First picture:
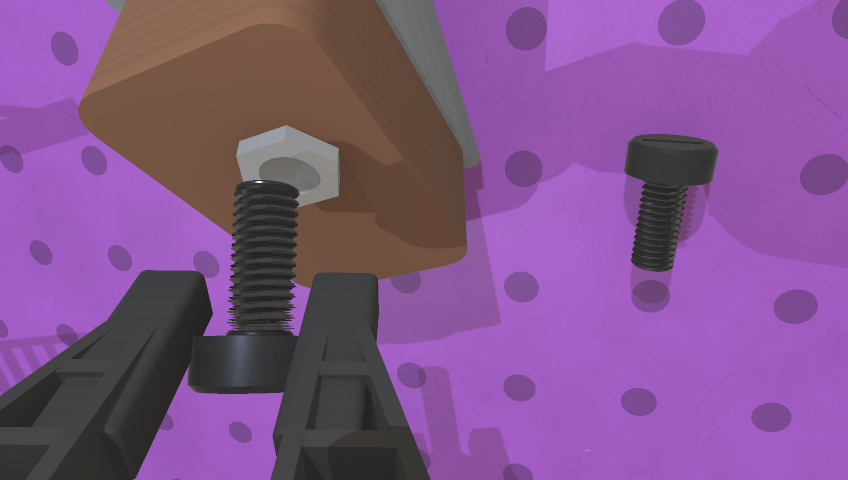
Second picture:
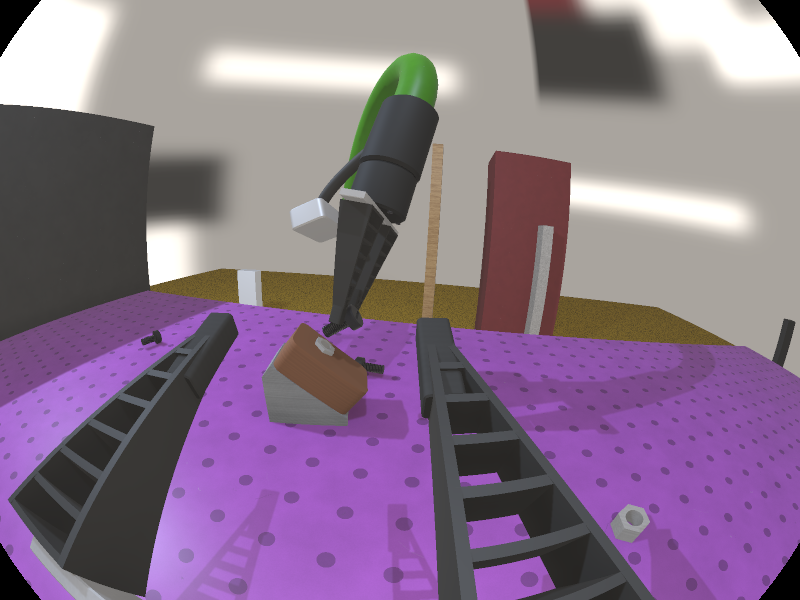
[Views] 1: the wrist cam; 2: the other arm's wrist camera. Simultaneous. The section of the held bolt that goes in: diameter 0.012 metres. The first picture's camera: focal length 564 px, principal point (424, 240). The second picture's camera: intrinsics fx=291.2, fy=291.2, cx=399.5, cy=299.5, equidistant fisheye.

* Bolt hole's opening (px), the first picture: (289, 176)
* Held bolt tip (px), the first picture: (267, 188)
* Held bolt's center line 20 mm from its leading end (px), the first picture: (262, 296)
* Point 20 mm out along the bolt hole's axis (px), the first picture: (276, 260)
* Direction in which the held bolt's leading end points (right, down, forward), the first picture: [-0.01, -0.98, 0.20]
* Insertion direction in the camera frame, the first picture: [0.00, -0.85, 0.53]
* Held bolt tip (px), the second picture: (325, 332)
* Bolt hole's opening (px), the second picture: (326, 344)
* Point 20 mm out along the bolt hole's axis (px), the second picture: (338, 329)
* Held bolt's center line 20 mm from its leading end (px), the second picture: (342, 323)
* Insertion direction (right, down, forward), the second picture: [-0.66, 0.74, 0.11]
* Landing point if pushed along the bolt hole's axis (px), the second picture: (319, 339)
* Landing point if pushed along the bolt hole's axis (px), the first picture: (274, 150)

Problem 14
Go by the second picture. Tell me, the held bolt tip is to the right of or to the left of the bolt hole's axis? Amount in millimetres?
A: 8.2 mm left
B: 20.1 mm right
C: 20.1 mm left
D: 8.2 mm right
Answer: A

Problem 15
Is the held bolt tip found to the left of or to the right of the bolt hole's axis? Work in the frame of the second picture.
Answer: Left

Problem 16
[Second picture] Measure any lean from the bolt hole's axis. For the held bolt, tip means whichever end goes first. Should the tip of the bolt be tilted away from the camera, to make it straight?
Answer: No

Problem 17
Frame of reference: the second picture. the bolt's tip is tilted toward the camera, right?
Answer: no

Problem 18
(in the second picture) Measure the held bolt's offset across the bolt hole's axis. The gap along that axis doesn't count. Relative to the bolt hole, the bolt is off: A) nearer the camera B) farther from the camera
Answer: B

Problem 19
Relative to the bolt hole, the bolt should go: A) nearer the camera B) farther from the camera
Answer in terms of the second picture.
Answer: A

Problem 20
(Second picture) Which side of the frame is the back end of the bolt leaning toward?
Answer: Right
